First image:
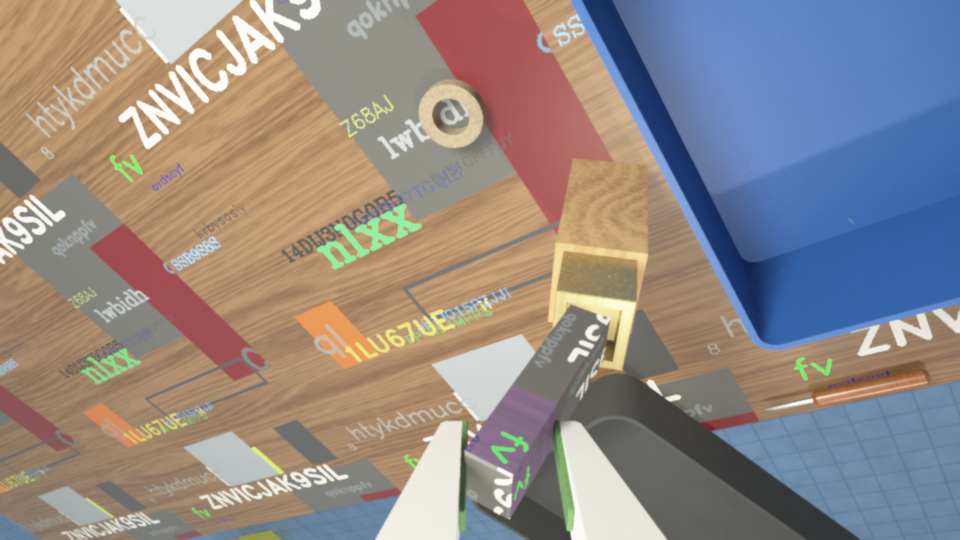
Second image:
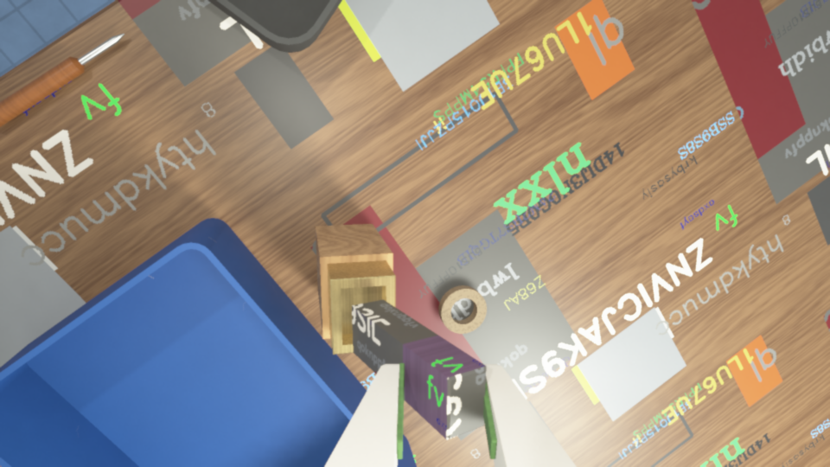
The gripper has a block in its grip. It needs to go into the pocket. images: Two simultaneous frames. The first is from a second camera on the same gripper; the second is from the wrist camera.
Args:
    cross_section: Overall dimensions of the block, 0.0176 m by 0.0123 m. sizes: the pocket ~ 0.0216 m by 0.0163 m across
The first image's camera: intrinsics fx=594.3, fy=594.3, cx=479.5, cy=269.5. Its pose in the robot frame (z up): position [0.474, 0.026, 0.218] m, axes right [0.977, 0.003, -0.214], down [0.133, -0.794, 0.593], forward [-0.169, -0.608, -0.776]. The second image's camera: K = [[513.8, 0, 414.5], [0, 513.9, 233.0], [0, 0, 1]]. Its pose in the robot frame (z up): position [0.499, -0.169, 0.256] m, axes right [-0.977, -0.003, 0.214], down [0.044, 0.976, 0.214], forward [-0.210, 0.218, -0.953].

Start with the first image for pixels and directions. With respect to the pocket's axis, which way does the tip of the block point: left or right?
right
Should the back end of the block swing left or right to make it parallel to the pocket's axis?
right
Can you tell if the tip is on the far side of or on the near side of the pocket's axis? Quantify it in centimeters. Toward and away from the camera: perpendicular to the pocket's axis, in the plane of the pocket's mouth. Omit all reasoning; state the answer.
0.27 cm to the near side
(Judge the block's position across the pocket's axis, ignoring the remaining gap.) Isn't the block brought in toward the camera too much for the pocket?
Yes
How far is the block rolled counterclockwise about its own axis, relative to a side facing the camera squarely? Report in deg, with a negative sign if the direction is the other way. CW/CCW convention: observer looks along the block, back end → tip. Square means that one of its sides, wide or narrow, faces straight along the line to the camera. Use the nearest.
17.6
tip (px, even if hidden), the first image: (587, 332)
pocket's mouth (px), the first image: (590, 332)
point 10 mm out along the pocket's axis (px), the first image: (588, 356)
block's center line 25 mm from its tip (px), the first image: (551, 387)
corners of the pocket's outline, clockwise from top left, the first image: (566, 302), (622, 310), (612, 361), (560, 353)
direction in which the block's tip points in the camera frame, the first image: [0.51, -0.52, 0.68]
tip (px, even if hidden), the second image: (367, 325)
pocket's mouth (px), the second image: (364, 315)
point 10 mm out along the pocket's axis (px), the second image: (367, 326)
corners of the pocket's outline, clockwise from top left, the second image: (340, 288), (386, 285), (386, 341), (342, 345)
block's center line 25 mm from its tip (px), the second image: (401, 352)
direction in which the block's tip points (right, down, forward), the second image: [-0.51, -0.19, 0.84]
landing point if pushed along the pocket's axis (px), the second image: (366, 322)
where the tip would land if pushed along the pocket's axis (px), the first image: (588, 325)
